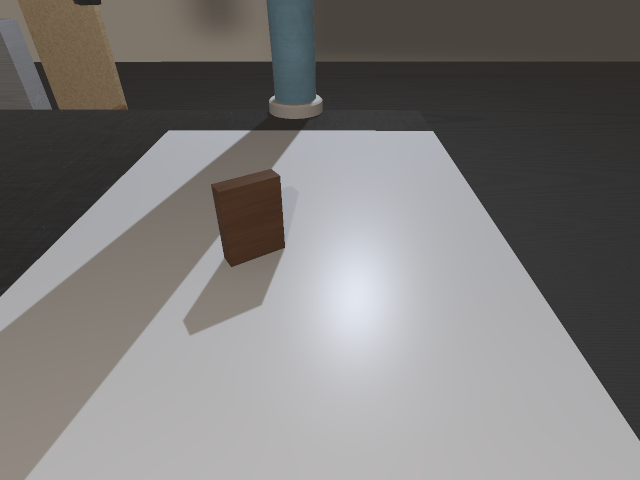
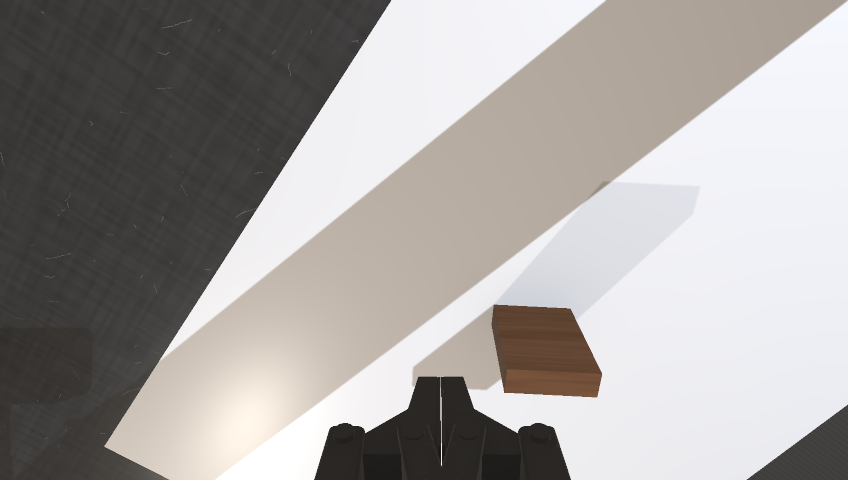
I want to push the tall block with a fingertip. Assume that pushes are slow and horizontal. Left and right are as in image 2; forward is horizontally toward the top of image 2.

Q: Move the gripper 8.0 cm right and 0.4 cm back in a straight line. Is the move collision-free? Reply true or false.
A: true
